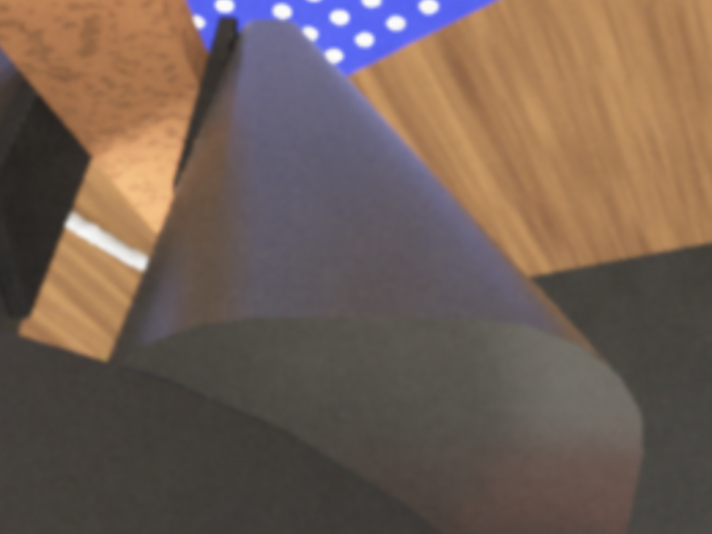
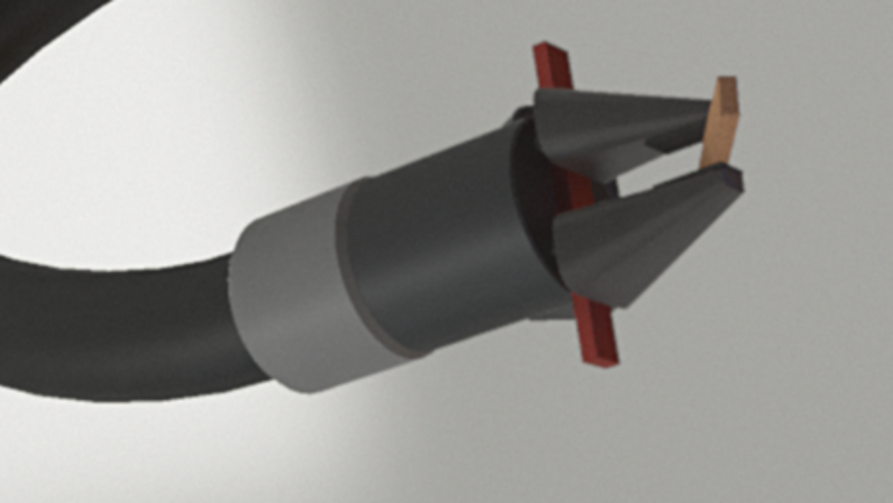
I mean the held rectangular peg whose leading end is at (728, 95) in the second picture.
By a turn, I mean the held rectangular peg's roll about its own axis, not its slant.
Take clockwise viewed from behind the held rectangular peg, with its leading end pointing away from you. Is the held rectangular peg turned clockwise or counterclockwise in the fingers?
counterclockwise
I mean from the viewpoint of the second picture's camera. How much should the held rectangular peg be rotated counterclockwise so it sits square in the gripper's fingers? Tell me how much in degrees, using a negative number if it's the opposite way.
6
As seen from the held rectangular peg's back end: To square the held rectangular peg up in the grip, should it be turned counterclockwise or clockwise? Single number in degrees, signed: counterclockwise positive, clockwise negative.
-6
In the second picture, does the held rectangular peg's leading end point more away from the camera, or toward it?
toward
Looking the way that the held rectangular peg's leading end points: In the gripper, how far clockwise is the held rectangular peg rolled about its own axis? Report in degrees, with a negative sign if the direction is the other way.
-6
